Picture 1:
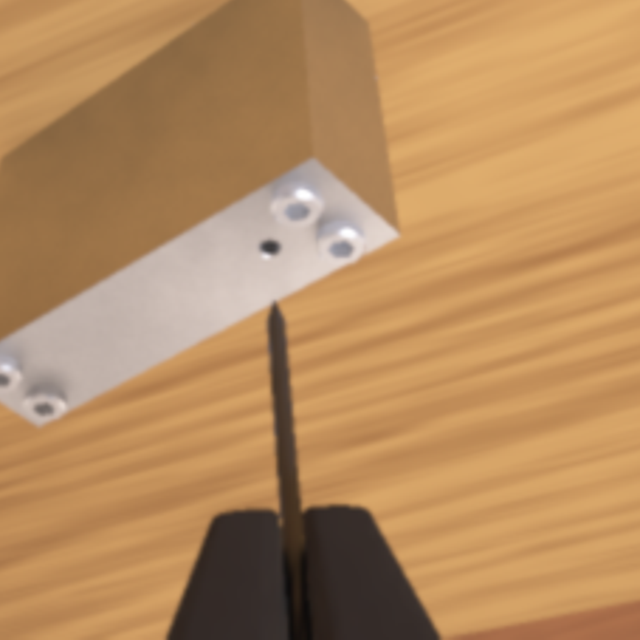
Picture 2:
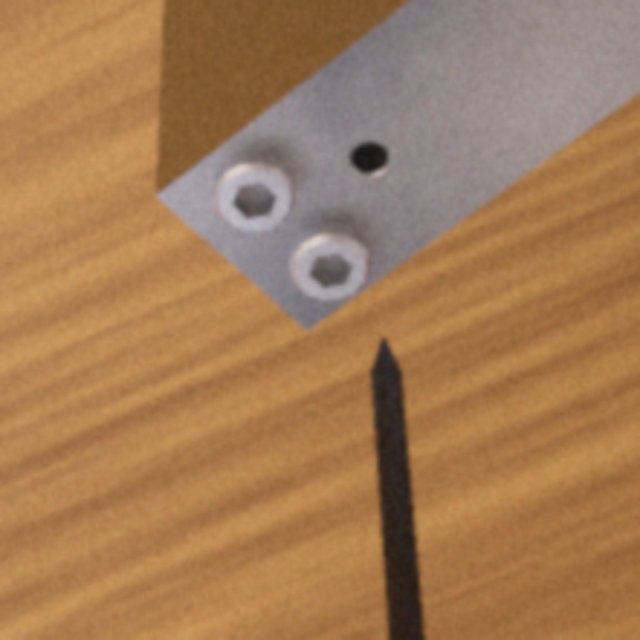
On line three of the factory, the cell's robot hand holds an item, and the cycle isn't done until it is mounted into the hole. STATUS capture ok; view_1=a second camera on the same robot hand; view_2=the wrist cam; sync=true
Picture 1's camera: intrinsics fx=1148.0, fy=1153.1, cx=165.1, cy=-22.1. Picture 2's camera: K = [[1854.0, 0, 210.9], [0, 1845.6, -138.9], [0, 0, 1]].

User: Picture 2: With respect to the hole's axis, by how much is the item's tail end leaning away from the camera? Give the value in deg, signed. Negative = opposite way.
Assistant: 5
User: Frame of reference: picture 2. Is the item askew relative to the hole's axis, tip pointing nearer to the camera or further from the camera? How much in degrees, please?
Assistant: Nearer, 5 deg
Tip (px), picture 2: (383, 339)
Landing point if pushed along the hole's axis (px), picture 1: (271, 214)
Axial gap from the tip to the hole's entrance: 11.9 mm
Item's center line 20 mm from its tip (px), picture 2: (404, 606)
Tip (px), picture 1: (274, 300)
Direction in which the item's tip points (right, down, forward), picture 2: [0.02, -0.50, 0.86]
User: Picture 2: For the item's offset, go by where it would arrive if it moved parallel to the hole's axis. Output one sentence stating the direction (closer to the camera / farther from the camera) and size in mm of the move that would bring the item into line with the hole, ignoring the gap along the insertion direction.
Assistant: Move it 5.6 mm closer to the camera.
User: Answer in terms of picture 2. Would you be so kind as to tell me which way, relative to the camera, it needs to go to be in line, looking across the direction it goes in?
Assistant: Toward the camera
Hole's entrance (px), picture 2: (369, 159)
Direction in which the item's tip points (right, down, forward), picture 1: [0.02, -0.50, 0.86]
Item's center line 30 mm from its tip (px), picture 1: (295, 575)
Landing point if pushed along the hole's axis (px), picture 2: (368, 227)
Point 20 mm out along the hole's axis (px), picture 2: (398, 352)
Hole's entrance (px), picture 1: (270, 248)
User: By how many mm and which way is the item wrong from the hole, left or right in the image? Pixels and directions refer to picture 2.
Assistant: 0.8 mm left
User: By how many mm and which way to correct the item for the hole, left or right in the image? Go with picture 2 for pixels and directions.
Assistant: 0.8 mm right
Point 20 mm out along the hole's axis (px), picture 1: (274, 401)
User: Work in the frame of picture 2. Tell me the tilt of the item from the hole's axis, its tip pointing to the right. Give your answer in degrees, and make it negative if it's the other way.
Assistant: 2
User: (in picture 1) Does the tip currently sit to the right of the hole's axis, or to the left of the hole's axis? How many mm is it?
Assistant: Right, 0.3 mm
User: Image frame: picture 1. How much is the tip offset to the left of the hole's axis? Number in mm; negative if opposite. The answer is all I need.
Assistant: -0.3
